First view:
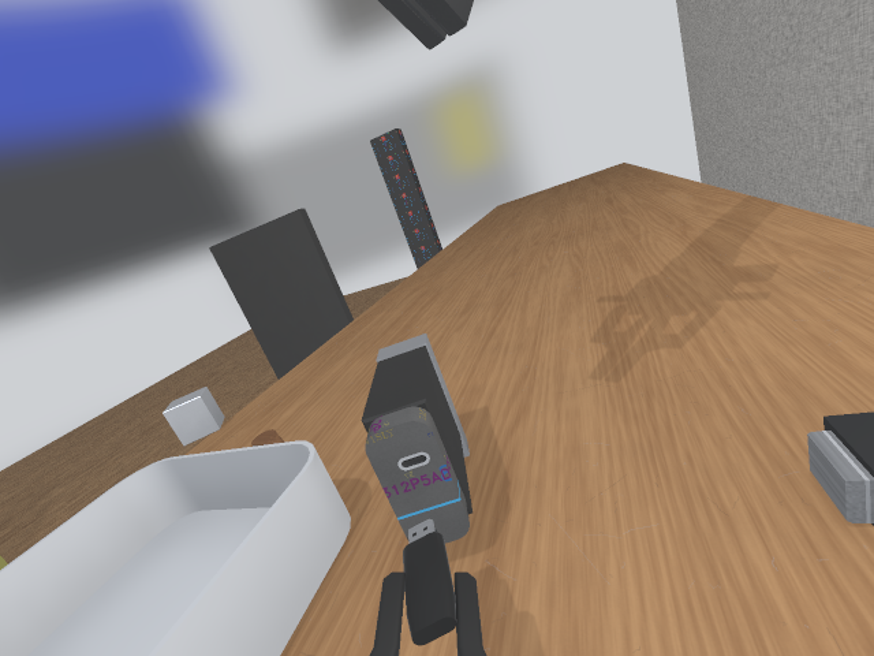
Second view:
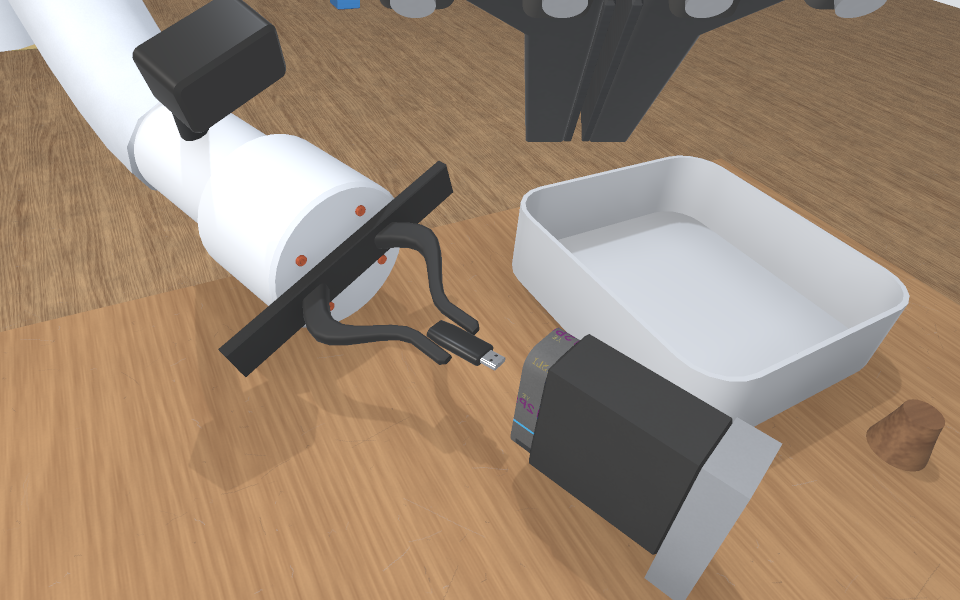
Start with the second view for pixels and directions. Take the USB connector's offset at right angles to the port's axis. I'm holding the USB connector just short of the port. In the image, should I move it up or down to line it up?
up

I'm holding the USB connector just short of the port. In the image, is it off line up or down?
down

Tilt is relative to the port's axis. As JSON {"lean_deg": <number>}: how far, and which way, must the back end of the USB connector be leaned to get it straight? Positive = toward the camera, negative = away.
{"lean_deg": -4}

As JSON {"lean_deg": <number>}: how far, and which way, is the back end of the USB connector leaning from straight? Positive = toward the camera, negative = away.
{"lean_deg": 4}

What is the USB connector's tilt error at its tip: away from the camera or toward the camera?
The tip is off by 4° away from the camera.

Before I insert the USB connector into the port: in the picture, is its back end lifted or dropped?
Dropped

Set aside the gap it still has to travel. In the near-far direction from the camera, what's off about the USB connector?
It's too far from the camera.

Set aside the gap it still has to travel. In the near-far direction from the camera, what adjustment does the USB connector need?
Move it nearer the camera.
